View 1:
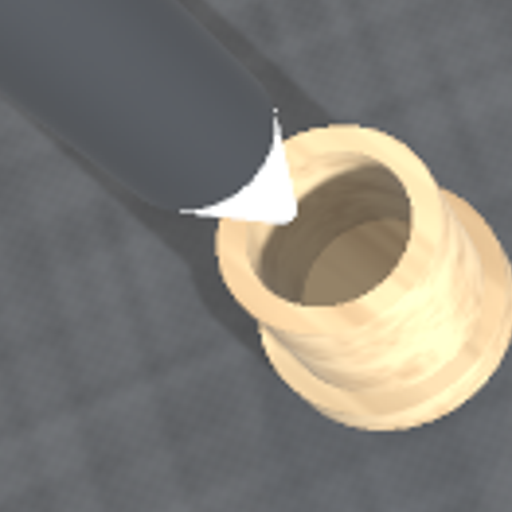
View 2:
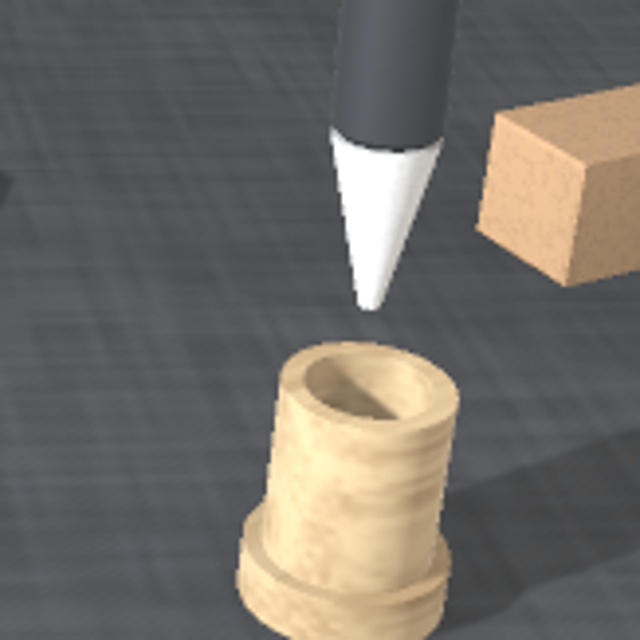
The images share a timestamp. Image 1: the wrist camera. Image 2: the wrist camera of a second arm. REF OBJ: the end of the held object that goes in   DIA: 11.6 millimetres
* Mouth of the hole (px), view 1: x=329, y=227
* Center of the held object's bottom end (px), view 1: x=282, y=210
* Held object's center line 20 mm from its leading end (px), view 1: x=199, y=137
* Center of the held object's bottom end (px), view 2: x=369, y=304
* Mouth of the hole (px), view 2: x=369, y=385
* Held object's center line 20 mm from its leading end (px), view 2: x=387, y=131
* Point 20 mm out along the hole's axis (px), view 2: x=393, y=221
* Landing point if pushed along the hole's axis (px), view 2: x=359, y=376
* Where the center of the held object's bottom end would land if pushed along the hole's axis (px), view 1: x=309, y=242

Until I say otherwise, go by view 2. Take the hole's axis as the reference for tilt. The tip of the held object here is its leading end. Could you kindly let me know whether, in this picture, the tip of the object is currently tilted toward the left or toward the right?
The tip is tilted toward the right.

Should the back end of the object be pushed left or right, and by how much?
Right, 2°

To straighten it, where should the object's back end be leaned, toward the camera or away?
It should be leaned toward the camera.

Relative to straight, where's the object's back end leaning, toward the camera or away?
It's leaning away from the camera.

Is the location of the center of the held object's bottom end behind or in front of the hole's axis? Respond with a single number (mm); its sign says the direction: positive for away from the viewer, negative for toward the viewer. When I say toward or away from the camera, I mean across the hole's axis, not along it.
+2

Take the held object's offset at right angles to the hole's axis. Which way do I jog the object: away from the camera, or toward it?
toward

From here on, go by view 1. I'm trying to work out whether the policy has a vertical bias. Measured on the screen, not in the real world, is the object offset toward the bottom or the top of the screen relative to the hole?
Bottom

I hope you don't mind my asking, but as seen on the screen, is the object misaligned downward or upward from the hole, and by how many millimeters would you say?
Downward, 1 mm

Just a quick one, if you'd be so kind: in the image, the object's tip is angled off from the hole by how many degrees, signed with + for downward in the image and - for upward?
-2°

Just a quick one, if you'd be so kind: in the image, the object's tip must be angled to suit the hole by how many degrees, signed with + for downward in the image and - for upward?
+2°
